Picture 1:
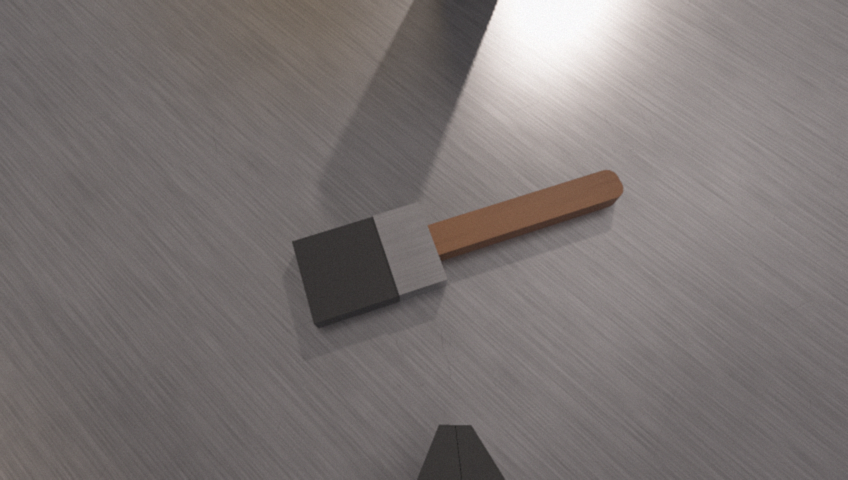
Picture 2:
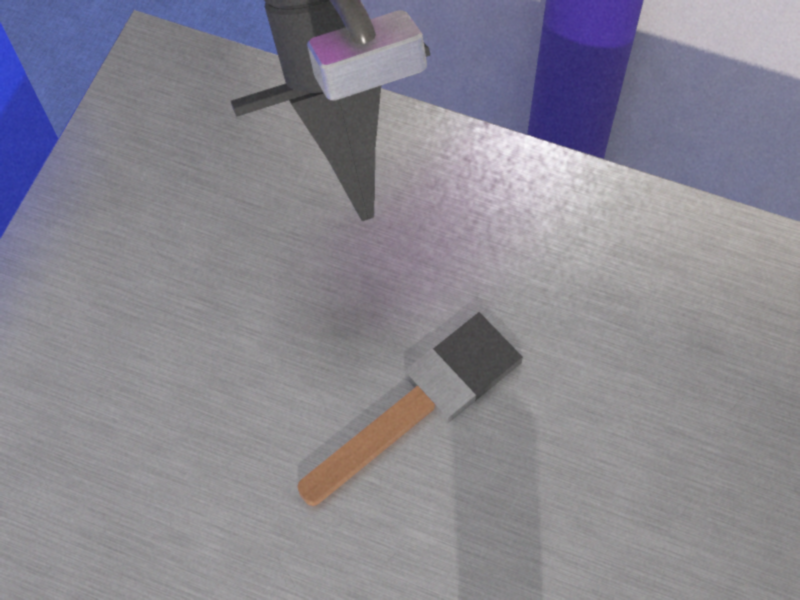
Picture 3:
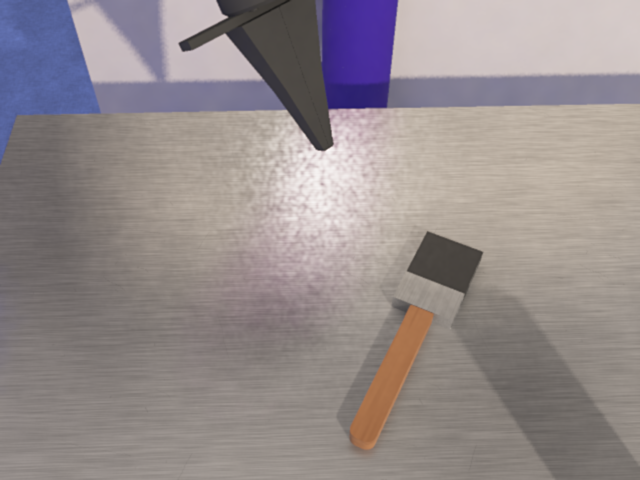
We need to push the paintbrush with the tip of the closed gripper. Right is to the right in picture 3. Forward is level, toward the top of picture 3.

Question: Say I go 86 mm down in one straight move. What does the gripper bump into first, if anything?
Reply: Nothing
